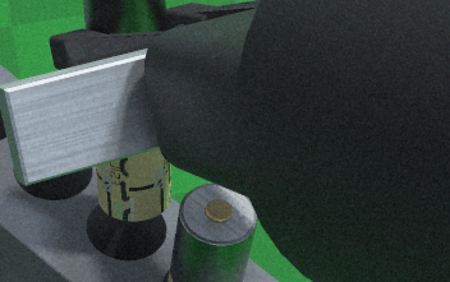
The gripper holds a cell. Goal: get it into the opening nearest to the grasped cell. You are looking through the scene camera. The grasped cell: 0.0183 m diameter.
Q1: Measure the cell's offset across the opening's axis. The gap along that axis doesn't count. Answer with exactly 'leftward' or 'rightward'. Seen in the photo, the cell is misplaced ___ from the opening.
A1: rightward
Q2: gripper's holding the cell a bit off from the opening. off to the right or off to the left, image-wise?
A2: to the right
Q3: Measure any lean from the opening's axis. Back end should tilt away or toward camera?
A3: toward
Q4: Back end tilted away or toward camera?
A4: away
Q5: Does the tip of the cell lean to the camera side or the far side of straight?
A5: It leans to the camera side, by 11°.
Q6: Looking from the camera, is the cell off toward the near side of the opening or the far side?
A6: Far side
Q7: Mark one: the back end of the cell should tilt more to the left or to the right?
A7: right
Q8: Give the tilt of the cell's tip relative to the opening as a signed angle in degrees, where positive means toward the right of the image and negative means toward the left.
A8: +7°
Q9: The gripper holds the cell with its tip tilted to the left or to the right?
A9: The tip is tilted to the right.
